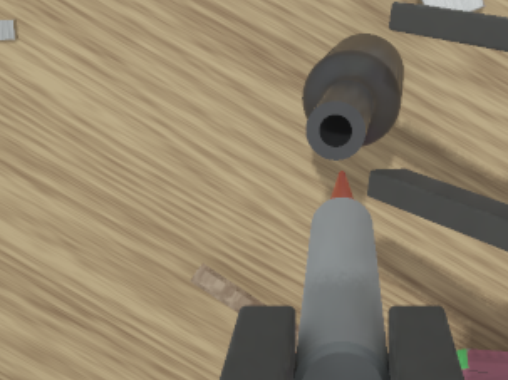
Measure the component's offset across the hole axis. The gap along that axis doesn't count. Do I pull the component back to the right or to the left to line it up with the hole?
left
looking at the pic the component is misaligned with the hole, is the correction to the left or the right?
to the left
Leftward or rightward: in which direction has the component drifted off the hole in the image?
Rightward
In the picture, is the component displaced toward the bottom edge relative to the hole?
Yes
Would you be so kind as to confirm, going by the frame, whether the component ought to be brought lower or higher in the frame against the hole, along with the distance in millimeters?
Higher, 8.7 mm
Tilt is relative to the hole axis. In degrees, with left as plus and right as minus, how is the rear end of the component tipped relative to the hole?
-4°
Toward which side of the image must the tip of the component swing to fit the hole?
Right
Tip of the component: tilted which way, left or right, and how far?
4° to the left
